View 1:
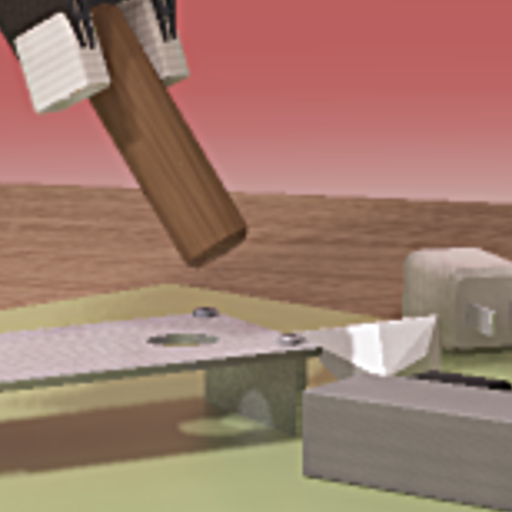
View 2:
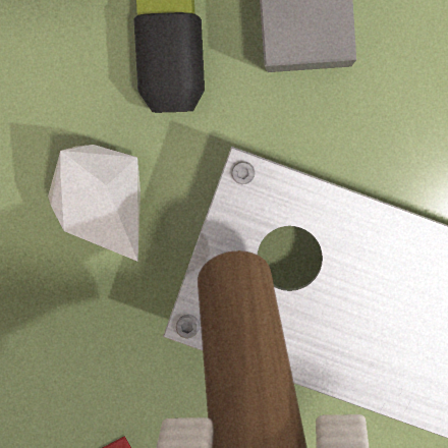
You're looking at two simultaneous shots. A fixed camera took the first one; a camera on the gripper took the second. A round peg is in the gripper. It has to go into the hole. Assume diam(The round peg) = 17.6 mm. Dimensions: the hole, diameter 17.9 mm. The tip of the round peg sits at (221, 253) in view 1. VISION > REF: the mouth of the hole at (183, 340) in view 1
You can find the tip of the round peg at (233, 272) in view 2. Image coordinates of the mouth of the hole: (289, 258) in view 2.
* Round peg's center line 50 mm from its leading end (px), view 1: (116, 75)
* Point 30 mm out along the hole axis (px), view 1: (182, 215)
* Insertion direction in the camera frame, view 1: [0.02, 0.94, 0.35]
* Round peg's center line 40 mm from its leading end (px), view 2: (254, 415)
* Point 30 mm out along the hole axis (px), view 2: (287, 283)
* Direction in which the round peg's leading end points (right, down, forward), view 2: [-0.18, -0.57, 0.80]
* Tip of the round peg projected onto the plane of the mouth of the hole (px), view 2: (240, 257)
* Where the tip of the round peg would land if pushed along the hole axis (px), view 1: (221, 332)
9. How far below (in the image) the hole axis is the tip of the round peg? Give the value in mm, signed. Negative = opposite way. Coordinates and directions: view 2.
-0.3
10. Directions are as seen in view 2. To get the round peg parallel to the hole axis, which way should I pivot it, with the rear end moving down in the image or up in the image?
Up
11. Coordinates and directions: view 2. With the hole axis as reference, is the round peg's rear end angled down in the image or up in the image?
Down
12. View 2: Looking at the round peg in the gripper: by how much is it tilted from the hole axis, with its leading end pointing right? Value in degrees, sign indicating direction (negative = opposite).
-10
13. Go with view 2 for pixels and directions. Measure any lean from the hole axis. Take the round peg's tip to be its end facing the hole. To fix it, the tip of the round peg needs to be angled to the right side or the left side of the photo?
It needs to be angled to the right side.
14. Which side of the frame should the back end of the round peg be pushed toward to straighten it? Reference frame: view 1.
Right
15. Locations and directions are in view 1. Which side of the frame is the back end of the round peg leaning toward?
Left
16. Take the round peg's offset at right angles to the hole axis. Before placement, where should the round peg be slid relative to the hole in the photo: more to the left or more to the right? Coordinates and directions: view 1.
It should be slid more to the left.
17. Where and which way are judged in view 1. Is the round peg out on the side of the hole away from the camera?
Yes
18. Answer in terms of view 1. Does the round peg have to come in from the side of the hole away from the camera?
Yes
